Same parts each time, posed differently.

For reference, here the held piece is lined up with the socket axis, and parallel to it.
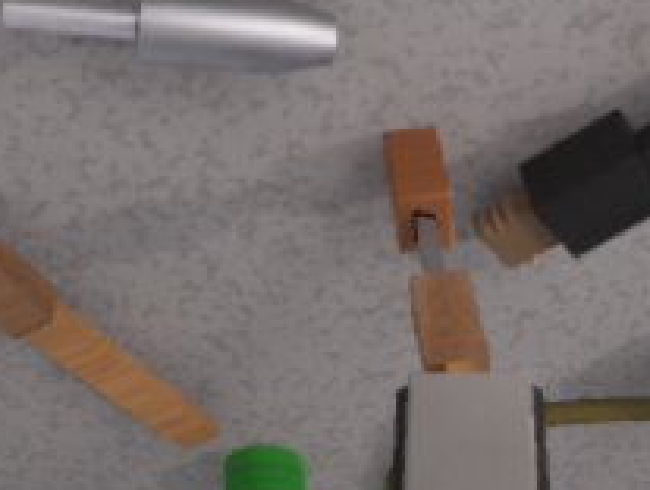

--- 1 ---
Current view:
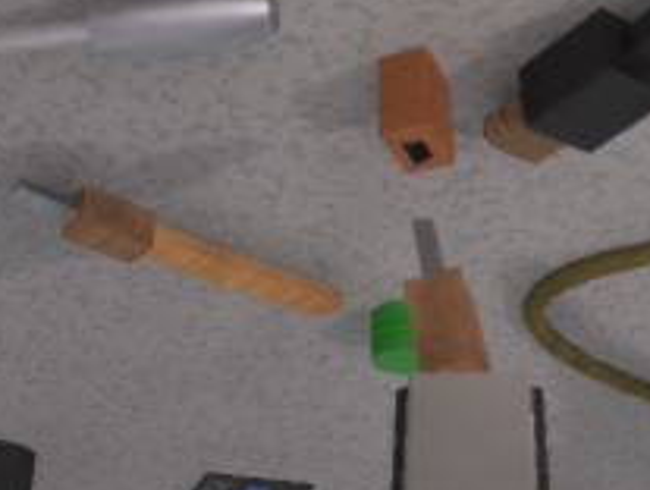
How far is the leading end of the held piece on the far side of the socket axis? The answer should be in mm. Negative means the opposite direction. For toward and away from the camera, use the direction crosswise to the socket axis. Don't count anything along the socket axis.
1
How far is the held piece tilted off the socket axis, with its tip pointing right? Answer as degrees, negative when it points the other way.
-6
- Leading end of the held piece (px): (426, 228)
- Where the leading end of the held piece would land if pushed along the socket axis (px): (422, 156)
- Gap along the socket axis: 12 mm

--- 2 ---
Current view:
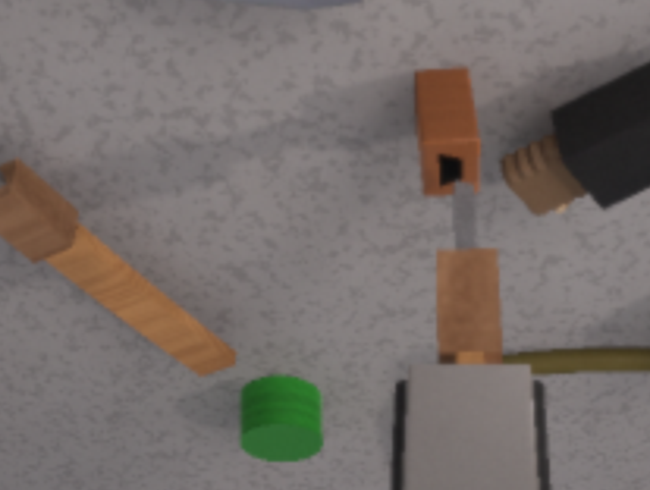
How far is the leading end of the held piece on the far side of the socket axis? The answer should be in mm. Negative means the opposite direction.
0
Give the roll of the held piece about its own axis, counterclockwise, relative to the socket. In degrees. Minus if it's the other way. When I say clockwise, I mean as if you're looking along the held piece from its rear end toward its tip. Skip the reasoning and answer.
-1
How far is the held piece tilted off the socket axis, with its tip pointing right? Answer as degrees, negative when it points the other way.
5
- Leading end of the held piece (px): (464, 192)
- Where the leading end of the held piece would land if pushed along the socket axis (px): (461, 170)
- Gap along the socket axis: 4 mm

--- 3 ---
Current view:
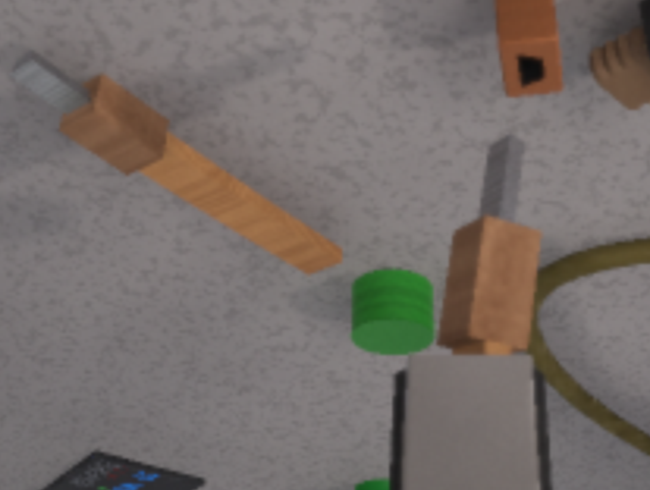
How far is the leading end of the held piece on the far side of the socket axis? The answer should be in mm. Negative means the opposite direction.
1
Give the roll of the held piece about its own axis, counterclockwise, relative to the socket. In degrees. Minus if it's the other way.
-34
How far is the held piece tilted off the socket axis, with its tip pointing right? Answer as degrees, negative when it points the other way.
11
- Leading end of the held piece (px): (508, 142)
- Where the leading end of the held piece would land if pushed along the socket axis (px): (504, 76)
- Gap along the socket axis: 11 mm
